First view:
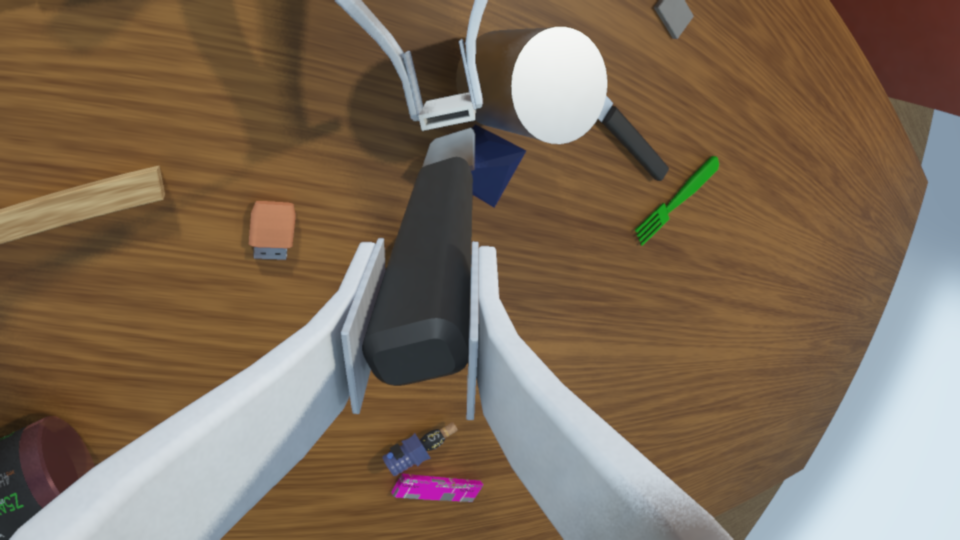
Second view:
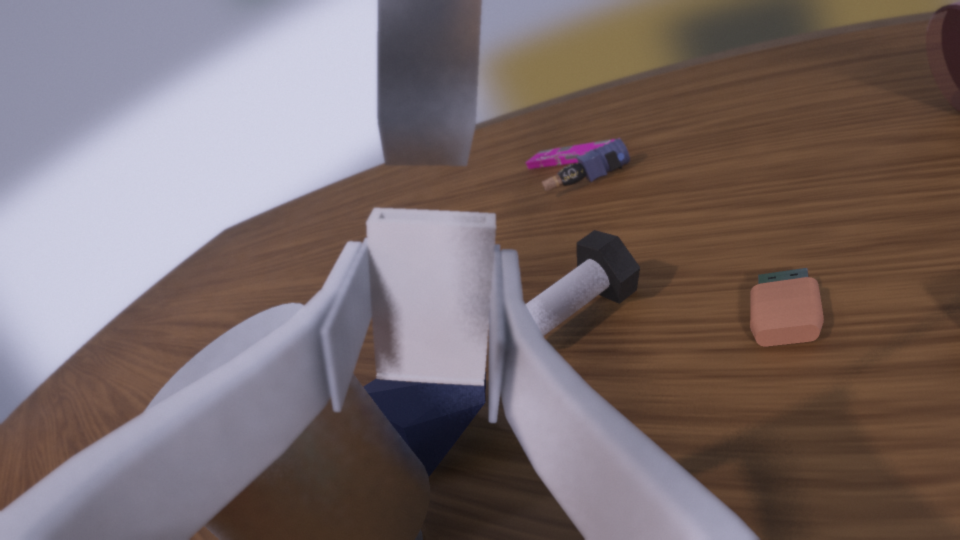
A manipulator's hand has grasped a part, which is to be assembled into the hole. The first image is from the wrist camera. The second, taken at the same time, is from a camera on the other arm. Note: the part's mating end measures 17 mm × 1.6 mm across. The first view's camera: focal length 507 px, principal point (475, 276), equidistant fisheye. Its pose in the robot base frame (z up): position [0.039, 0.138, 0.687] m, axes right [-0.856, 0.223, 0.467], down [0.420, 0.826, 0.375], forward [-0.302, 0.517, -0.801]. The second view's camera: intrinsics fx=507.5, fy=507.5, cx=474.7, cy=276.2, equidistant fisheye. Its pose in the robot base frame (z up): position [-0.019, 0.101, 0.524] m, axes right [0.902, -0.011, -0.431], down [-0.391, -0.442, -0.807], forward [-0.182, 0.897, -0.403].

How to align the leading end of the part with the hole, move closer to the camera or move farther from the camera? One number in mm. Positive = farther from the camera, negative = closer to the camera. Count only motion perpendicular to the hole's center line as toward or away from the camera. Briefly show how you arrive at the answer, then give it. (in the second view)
Tip at (425, 164), hole at (432, 217)
Gap along the axis ≈ 7.7 mm
Pushed straight in, it lands at (425, 205)
Its miss has a component of 12.2 px farther from the camera
Scale that way ≈ 2.06 px/mm
Offset = 12.2 / 2.06 = 5.9 mm
Answer: -5.9
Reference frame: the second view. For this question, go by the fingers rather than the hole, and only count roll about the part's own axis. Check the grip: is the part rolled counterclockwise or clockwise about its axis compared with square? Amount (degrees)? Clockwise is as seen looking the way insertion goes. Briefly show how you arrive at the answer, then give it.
Across its tip, its midline runs from (385, 164) to (466, 165)
Square in the fingers, that would run from (388, 161) to (465, 169)
So it's rolled about 20° counterclockwise
Answer: 20° counterclockwise
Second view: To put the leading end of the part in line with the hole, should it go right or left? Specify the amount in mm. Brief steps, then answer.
Tip at (425, 164), hole at (432, 217)
Gap along the axis ≈ 7.7 mm
Pushed straight in, it lands at (425, 205)
Its miss has a component of 7.1 px left
Scale that way ≈ 5.6 px/mm
Offset = 7.1 / 5.6 = 1.3 mm
Answer: 1.3 mm right
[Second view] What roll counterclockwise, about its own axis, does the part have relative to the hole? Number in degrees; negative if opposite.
6
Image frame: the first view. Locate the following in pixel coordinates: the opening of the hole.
(446, 117)
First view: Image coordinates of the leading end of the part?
(453, 134)
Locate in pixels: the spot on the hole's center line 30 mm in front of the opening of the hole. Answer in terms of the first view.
(441, 134)
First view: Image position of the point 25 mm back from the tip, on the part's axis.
(450, 150)
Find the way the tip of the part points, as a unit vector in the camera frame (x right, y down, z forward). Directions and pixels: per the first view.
[0.00, -0.49, 0.87]
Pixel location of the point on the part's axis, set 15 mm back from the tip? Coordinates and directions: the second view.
(427, 81)
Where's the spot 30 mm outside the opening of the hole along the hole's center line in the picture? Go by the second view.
(437, 41)
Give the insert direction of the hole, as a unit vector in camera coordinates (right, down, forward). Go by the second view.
[-0.05, 0.87, 0.48]
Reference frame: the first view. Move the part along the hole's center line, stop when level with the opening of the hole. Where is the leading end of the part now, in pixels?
(454, 130)
